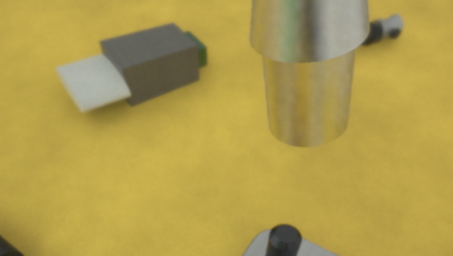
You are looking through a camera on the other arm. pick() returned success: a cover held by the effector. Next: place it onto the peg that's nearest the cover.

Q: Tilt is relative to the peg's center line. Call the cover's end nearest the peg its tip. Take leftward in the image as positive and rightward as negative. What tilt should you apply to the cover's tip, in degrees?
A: 10.9°
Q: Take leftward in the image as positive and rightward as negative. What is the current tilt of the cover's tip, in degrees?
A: -10.9°
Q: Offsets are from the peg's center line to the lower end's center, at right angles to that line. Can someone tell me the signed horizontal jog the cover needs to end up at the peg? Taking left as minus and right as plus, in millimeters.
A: +1.6 mm
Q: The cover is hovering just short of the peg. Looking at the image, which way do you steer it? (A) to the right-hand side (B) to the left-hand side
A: A
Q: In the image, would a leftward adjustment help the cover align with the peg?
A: No
